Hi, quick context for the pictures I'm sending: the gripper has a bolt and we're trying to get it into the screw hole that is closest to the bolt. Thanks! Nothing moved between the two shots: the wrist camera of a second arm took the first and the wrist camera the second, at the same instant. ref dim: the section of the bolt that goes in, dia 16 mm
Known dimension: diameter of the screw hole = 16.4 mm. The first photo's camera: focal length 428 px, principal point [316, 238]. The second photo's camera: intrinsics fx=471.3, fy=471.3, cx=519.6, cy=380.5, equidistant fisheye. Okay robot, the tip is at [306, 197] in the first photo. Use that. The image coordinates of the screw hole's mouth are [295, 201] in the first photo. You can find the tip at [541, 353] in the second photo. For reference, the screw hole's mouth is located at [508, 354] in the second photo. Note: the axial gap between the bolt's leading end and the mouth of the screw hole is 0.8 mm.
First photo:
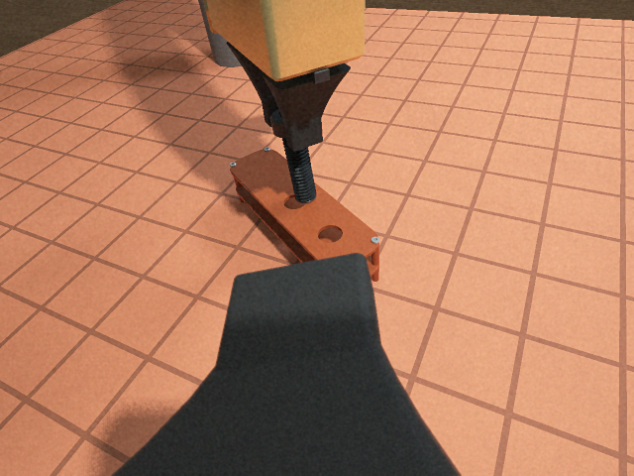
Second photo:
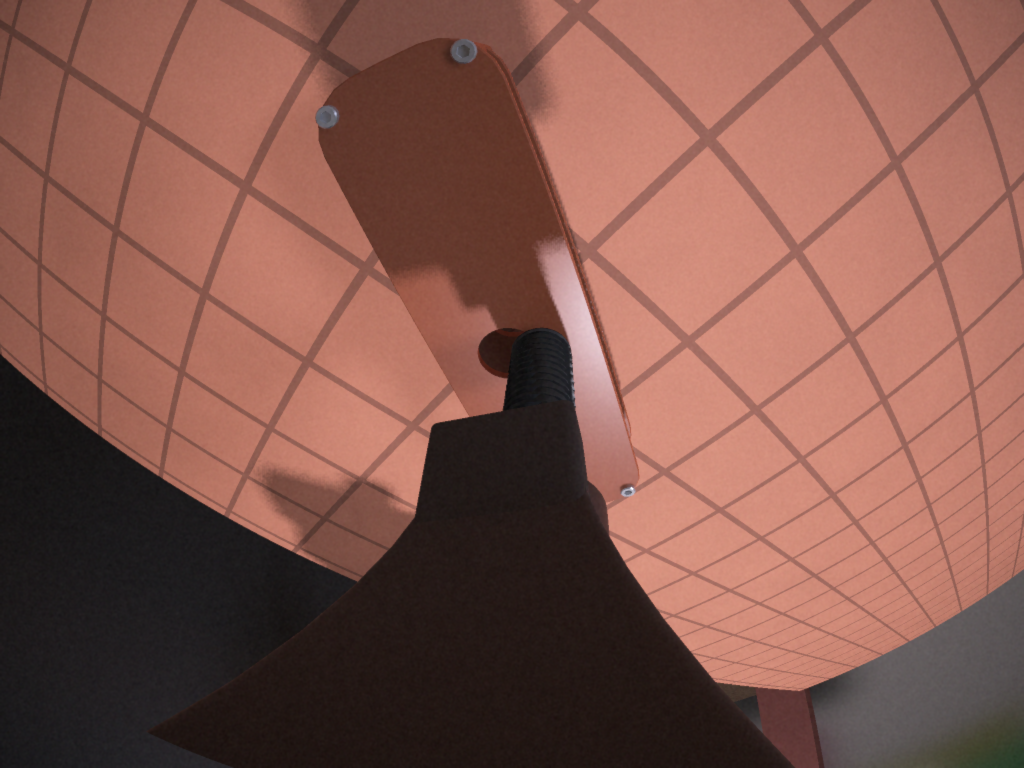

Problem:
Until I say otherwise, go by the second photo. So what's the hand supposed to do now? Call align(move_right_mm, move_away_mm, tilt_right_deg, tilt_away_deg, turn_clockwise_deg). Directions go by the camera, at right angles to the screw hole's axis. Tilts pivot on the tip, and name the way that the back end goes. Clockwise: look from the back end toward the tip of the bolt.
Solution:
align(-8.5, 1.3, 2, 5, 0)
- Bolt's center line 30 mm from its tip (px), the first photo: [298, 160]
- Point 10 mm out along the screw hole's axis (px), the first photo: [293, 190]
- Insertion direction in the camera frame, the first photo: [0.10, 0.71, 0.70]
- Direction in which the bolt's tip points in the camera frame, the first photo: [0.15, 0.76, 0.64]
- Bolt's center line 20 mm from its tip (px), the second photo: [539, 399]
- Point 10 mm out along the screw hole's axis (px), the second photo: [506, 378]
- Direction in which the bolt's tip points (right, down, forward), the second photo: [0.06, -0.56, 0.83]
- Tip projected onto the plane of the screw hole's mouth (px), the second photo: [541, 351]
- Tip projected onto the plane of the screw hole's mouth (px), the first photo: [306, 198]
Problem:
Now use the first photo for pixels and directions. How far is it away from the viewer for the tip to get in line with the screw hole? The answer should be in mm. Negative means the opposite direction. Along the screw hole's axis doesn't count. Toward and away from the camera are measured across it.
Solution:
-2.1
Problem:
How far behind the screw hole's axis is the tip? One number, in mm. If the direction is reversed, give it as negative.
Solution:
2.1
